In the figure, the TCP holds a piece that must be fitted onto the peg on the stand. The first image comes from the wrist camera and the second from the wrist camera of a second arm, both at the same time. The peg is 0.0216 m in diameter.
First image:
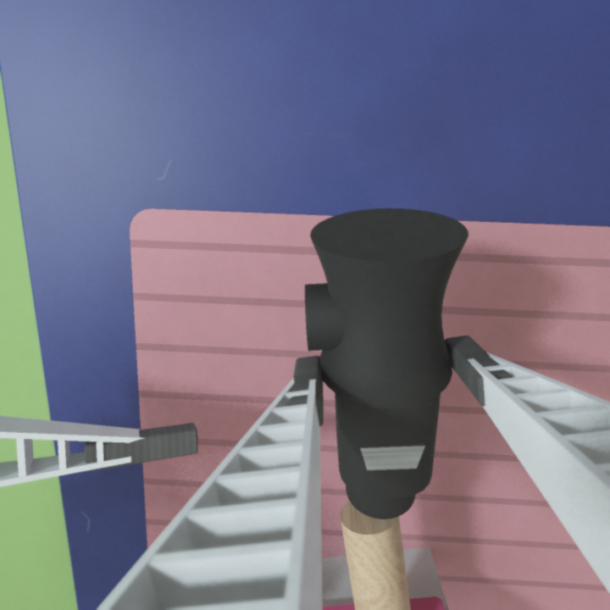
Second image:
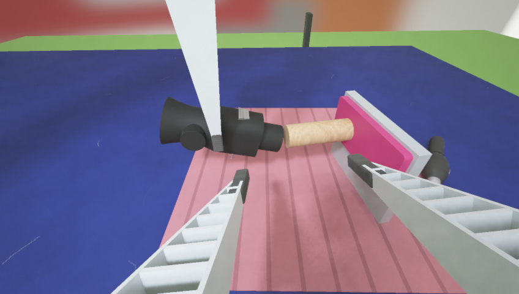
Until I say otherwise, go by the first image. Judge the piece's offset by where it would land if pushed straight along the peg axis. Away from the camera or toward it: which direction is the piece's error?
Away from the camera.

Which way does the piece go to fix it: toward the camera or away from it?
Toward the camera, 6.1 mm.

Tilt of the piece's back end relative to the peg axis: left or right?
Right

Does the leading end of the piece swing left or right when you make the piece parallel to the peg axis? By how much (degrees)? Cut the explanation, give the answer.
Right, 6°

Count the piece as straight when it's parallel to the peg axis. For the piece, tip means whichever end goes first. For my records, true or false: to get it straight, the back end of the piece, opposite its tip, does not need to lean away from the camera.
False

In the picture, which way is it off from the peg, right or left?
right

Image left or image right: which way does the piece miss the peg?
Image right

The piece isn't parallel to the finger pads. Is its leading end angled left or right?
Left
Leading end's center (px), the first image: (380, 488)
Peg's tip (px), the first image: (369, 513)
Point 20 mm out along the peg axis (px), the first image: (362, 465)
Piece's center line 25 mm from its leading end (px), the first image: (381, 440)
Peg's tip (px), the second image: (286, 136)
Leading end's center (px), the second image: (278, 138)
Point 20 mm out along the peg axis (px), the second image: (265, 138)
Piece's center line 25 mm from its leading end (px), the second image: (253, 134)
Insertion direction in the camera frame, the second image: [0.98, -0.12, 0.13]
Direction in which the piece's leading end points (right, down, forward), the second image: [0.97, 0.15, 0.21]
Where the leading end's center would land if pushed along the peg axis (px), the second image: (284, 138)
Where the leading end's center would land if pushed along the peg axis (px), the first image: (381, 500)
